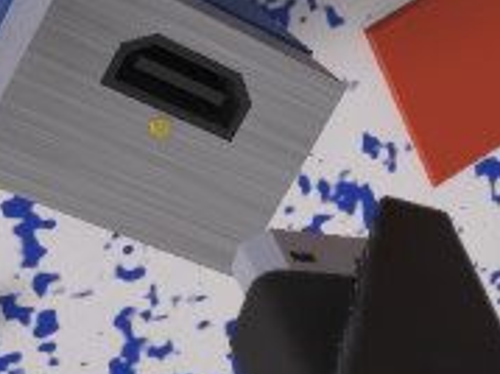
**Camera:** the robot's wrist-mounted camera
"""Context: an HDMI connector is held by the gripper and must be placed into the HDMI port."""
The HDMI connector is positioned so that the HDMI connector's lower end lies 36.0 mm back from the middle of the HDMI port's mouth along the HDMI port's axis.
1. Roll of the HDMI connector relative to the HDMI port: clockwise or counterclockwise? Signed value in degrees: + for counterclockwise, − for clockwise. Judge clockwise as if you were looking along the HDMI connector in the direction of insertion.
16
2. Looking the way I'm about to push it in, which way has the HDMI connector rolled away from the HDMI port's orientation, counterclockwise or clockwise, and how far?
Counterclockwise, 16°.
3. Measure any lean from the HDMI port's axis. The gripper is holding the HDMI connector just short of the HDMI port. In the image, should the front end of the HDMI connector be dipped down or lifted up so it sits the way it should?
down
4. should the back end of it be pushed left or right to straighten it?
right
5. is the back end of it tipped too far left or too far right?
left
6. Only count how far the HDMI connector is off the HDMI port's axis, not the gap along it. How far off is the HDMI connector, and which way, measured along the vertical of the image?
3.1 mm toward the bottom
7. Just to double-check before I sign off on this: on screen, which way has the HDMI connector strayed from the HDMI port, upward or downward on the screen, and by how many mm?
Downward, 3.1 mm
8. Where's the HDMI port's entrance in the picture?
[183, 83]
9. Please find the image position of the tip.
[310, 252]
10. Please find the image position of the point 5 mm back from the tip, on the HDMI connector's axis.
[329, 286]
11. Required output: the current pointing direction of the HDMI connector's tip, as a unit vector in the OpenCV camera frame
[-0.35, -0.57, 0.74]
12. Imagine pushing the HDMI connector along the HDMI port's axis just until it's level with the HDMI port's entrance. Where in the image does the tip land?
[184, 110]
